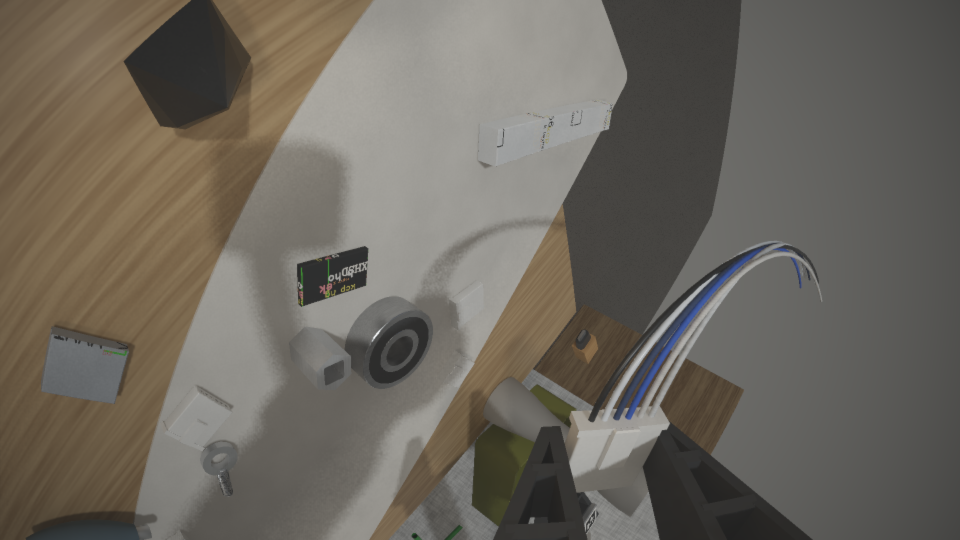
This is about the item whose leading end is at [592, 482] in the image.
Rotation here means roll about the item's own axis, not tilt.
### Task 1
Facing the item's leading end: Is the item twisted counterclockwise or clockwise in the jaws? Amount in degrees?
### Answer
Clockwise, 6.9 deg
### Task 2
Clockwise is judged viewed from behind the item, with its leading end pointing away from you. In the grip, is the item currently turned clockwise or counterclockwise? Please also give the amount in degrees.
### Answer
Counterclockwise, 6.9 deg
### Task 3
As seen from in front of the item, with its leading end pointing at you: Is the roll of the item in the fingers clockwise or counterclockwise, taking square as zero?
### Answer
Clockwise
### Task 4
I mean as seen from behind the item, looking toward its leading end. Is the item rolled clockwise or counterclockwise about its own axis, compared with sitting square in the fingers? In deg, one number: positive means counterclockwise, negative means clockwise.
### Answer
+6.9
